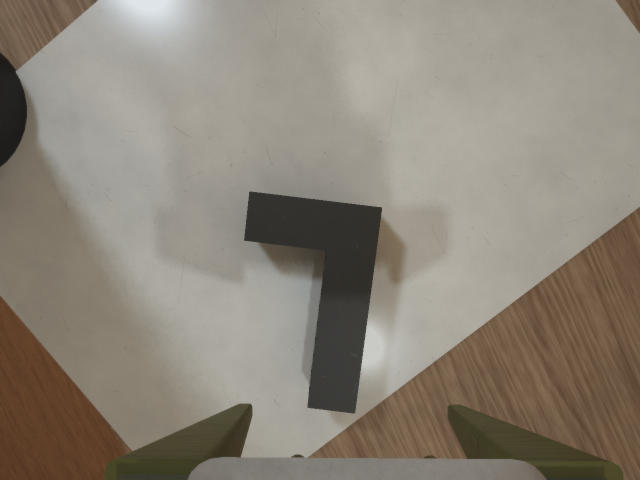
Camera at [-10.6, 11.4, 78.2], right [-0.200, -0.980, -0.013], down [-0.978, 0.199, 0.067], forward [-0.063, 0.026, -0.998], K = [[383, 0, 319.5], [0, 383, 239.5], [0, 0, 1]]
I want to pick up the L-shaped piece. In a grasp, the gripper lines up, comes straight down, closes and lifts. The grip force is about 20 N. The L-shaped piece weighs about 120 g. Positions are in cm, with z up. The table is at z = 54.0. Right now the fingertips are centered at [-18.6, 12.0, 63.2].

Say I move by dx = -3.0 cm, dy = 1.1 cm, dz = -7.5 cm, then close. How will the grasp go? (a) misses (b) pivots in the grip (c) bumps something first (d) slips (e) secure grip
e

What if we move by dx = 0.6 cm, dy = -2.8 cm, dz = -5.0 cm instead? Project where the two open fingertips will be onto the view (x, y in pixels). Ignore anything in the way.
[319, 342] and [468, 343]

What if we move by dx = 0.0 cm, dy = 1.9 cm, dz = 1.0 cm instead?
[199, 432] and [407, 434]
